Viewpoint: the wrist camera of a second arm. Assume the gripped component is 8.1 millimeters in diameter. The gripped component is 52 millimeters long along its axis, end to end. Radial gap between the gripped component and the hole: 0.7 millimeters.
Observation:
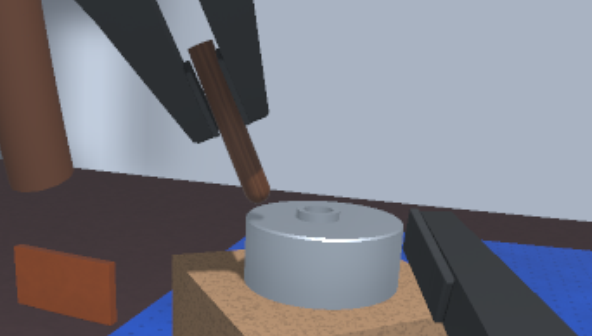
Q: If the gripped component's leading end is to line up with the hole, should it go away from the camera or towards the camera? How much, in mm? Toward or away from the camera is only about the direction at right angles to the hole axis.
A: Unclear from this view: probably between 0 mm and 11 mm away. A closer look or another angle would help.
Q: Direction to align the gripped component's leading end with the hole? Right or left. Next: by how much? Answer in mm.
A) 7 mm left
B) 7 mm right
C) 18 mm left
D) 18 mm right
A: D
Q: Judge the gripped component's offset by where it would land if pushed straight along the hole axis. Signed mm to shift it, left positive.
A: -18 mm
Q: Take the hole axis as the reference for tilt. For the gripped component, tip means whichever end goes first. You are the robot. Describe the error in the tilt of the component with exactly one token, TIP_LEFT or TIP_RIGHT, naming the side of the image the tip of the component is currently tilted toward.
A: TIP_RIGHT
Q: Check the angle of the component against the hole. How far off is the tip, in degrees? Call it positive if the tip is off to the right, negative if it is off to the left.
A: +24°
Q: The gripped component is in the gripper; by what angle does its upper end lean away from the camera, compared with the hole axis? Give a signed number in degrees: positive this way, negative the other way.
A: +1
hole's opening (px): x=318, y=209
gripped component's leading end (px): x=261, y=202
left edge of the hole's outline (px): x=303, y=208
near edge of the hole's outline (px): x=318, y=212
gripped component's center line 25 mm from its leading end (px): x=231, y=126
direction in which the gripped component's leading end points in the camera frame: [0.36, 0.92, 0.14]
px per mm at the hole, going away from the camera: 0.7
